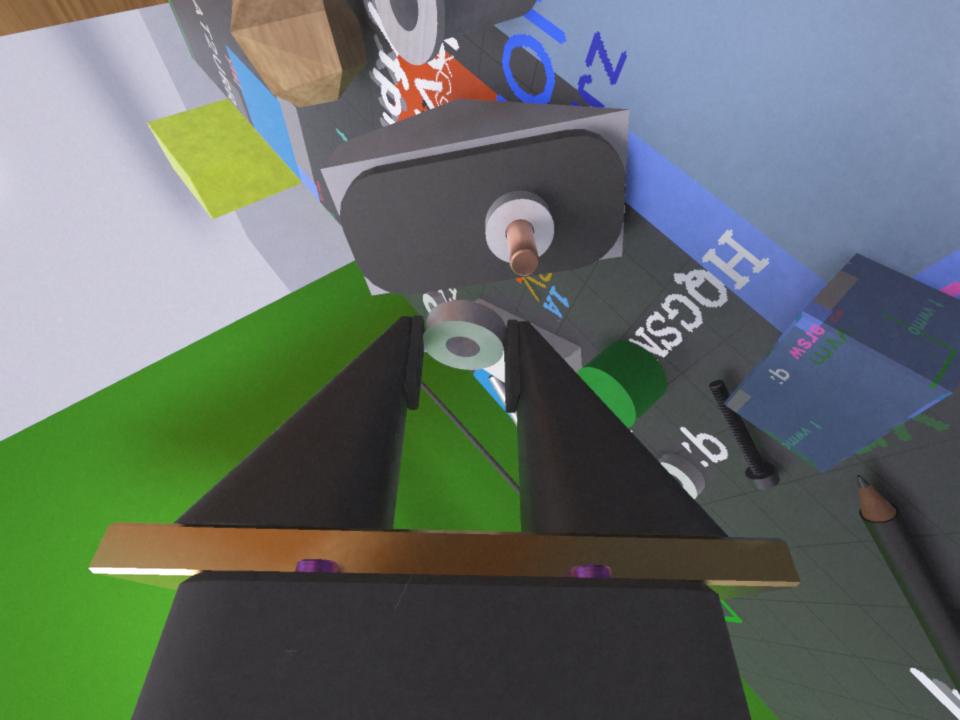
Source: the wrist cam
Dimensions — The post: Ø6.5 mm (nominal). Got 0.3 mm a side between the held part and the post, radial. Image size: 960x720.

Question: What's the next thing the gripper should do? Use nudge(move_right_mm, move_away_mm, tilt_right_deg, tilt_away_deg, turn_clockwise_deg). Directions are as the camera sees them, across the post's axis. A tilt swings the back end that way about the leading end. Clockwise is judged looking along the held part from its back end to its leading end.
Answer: nudge(13.4, -6.9, 9, -13, 0)
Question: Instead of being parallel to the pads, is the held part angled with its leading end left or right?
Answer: Right
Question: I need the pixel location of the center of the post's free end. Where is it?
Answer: (525, 263)
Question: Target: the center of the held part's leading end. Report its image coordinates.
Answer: (466, 326)
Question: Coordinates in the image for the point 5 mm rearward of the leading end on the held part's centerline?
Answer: (463, 345)
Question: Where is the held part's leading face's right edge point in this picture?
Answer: (506, 328)
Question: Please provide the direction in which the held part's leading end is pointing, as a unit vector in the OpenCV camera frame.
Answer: [0.14, -0.82, 0.55]
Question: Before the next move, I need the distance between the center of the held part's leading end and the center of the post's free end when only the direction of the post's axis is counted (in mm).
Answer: 12
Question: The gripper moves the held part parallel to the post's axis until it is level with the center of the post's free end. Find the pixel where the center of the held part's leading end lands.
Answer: (467, 294)
